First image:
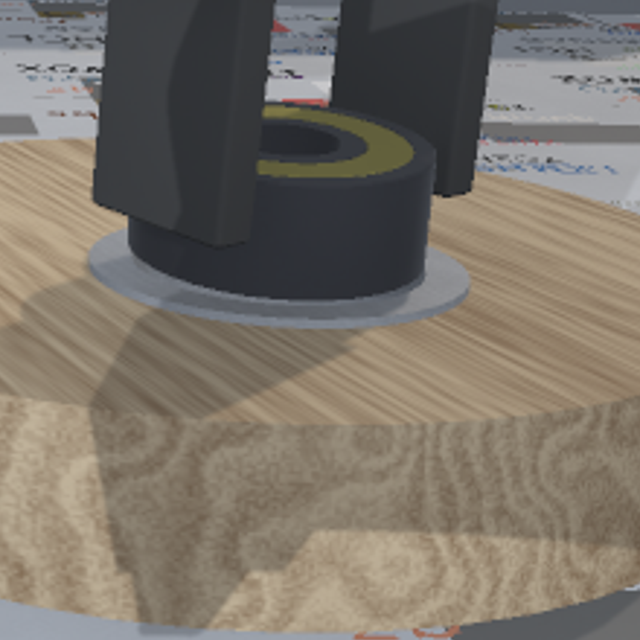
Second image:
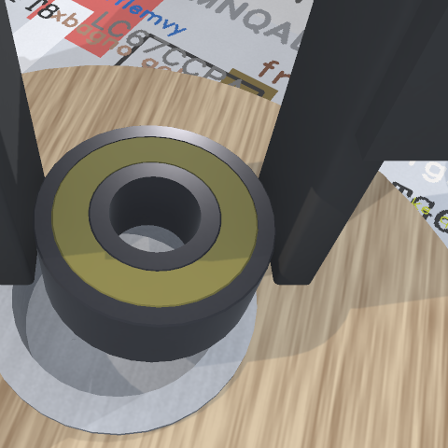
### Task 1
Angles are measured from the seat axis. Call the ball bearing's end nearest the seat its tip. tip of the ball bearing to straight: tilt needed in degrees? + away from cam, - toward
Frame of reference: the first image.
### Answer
-4°
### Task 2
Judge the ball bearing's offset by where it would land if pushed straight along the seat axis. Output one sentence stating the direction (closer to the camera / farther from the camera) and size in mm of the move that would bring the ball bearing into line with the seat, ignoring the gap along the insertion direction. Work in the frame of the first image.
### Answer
Move it 7.4 mm farther from the camera.
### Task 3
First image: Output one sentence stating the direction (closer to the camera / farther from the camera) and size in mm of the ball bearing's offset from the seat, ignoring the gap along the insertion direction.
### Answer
The ball bearing is 7.4 mm closer to the camera.
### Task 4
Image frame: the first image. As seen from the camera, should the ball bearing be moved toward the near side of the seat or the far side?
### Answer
far
